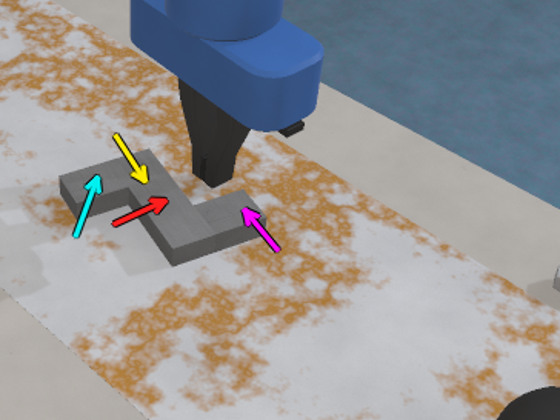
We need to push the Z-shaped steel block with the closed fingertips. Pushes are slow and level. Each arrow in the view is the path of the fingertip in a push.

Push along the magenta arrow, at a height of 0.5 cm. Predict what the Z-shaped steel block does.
It slides, and turns counterclockwise by about 20° (seen from above).
